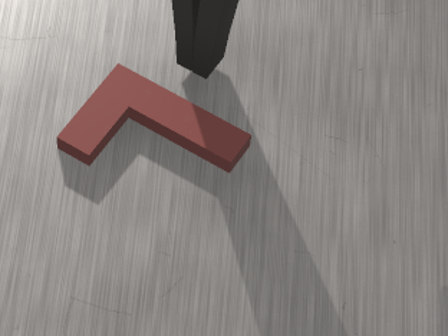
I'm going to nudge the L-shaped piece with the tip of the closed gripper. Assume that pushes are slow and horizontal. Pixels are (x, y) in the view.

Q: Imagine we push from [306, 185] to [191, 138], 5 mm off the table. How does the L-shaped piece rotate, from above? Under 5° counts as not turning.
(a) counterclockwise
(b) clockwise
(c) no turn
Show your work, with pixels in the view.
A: In the view, it goes mostly left.
The center of mass is at [148, 120].
The push's line passes through the center of mass.
Pushing left, through the center of mass, slides it with almost no turn.
Answer: c
